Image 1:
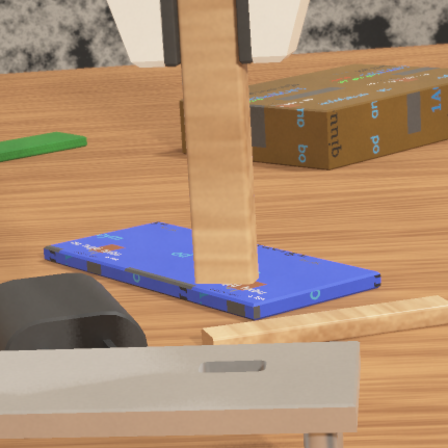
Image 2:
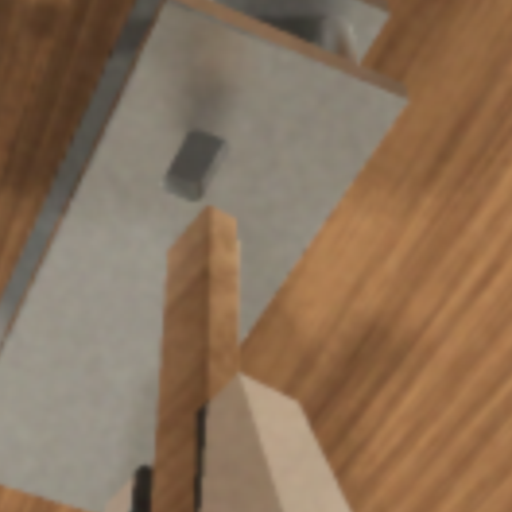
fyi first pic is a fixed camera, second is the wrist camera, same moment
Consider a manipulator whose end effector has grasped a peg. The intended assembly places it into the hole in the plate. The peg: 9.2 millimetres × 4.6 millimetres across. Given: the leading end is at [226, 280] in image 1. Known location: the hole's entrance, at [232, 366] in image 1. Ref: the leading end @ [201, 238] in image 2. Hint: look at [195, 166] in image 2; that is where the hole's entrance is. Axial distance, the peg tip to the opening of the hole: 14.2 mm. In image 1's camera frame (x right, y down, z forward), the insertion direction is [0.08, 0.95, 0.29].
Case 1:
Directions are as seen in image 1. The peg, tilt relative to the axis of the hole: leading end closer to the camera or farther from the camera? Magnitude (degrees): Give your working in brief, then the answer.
If it were straight, the peg would be seen about 76° from end-on
It's seen about 76° from end-on
Its rear end leans 76 - 76 = 0°
Final answer: 0°
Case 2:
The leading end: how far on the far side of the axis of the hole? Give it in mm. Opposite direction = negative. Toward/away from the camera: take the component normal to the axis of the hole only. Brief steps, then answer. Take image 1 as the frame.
Image 1: leading end at [226, 280], hole at [232, 366]
Image 2: leading end at [201, 238], hole at [195, 166]
Let g be the gap along the axis, d the offset away from image 1's camera, and s the offset to the right in image 1
s ≈ -0.1 mm
In image 1 it looks 13.2 mm out along the axis: 0.95 g + 0.3 d = 13.2
In image 2 it looks 1.1 mm across the axis (right is positive): -0.96 d + 0.29 s = 1.1
Solving: g = 14.3 mm, d = -1.2 mm
Final answer: -1.2
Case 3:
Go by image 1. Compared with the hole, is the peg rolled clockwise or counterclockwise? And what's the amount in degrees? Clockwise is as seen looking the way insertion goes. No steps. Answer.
Clockwise, 9°
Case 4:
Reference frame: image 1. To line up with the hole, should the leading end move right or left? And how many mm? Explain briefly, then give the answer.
Leading end at [226, 280], hole at [232, 366]
Gap along the axis ≈ 14.2 mm
Pushed straight in, it lands at [232, 368]
Its miss has a component of 0.6 px left
Scale that way ≈ 6.46 px/mm
Offset = 0.6 / 6.46 = 0.1 mm
Final answer: Right, 0.1 mm
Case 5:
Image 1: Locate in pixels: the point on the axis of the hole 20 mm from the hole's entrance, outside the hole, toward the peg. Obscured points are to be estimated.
[225, 241]
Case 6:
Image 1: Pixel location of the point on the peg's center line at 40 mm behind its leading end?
[211, 13]
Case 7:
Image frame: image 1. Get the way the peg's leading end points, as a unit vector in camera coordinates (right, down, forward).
[0.08, 0.95, 0.29]
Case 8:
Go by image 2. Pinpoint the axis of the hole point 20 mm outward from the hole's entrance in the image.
[191, 266]
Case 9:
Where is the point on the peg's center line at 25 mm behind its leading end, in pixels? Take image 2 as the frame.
[197, 388]
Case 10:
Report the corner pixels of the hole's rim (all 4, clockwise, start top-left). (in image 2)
[191, 126], [233, 143], [198, 204], [157, 188]
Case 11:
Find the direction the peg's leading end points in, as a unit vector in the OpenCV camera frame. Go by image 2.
[0.06, -0.70, 0.71]
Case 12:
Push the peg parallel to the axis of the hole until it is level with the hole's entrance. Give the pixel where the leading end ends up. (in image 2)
[203, 169]
